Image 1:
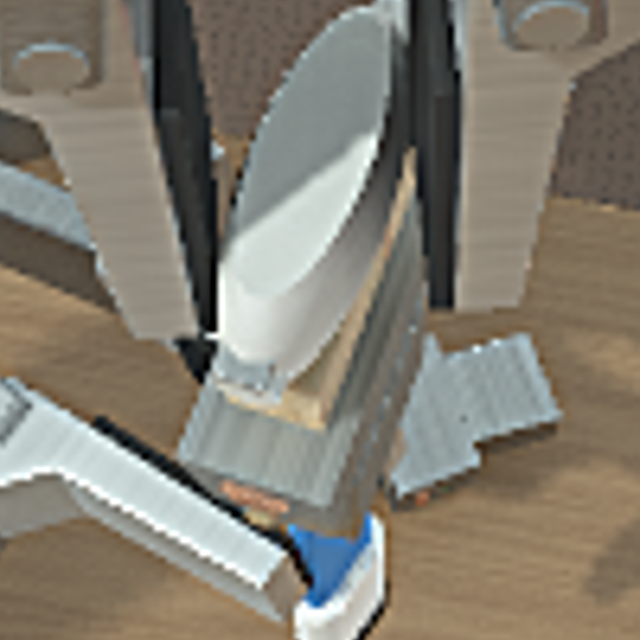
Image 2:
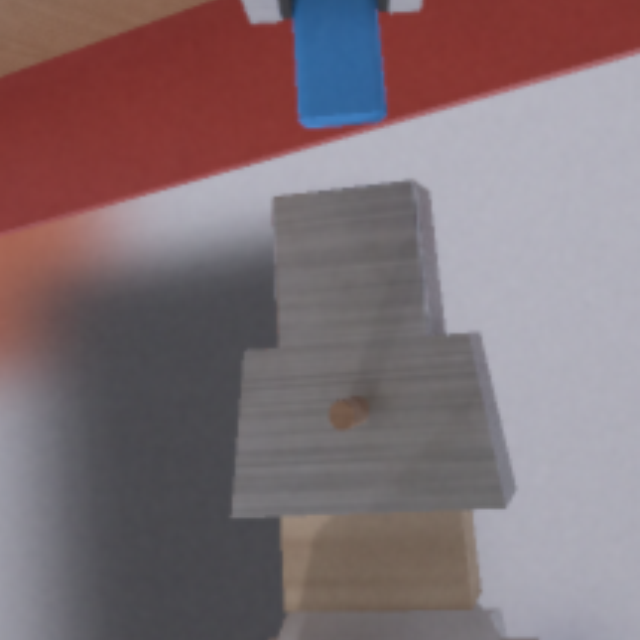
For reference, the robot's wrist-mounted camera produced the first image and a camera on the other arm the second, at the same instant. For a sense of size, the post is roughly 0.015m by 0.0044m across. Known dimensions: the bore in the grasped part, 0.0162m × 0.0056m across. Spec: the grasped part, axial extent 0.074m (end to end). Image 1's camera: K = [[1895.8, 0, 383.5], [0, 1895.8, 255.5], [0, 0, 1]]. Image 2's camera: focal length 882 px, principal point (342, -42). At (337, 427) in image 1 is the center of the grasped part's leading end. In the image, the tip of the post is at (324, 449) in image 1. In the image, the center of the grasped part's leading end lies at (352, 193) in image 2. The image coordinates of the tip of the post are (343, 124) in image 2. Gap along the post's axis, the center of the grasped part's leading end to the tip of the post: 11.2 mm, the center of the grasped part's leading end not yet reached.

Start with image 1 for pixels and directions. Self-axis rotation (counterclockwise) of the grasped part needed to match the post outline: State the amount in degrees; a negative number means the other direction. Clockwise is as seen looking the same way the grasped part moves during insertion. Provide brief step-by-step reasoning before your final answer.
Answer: Across its leading end, its midline runs from (282, 409) to (392, 445)
Matched to the post, that would run from (289, 396) to (386, 459)
So it's rolled about 15° counterclockwise
Final answer: -15

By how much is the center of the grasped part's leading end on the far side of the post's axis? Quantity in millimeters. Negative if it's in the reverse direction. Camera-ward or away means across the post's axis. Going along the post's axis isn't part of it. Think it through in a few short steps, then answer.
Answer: Image 1: leading end at (337, 427), post at (324, 449)
Image 2: leading end at (352, 193), post at (343, 124)
Let g be the gap along the axis, d the offset away from image 1's camera, and s the offset to the right in image 1
s ≈ 1.8 mm
In image 1 it looks 2.3 mm out along the axis: 0.28 g + 0.96 d - 0.01 s = 2.3
In image 2 it looks 11.3 mm out along the axis: 0.98 g - 0.14 d + 0.17 s = 11.3
Solving: g = 11.1 mm, d = -0.8 mm
Final answer: -0.8

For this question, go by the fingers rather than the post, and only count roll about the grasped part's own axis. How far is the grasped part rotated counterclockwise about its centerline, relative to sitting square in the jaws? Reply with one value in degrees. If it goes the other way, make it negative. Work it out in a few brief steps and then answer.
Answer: Across its leading end, its midline runs from (282, 409) to (392, 445)
Square in the fingers, that would run from (279, 432) to (395, 422)
So it's rolled about 24° clockwise
Final answer: -24

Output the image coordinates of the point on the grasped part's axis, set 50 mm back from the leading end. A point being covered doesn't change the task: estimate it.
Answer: (323, 265)

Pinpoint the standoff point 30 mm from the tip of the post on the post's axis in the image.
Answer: (314, 369)

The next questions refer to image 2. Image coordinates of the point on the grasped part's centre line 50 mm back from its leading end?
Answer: (379, 550)

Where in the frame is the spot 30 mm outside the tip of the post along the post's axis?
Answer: (358, 315)

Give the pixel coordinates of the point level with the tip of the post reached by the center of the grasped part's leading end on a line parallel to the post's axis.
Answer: (347, 126)

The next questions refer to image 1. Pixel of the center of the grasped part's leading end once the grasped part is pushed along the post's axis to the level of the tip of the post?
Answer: (339, 454)

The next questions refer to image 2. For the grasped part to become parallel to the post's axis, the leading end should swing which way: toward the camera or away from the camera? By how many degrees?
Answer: 0°
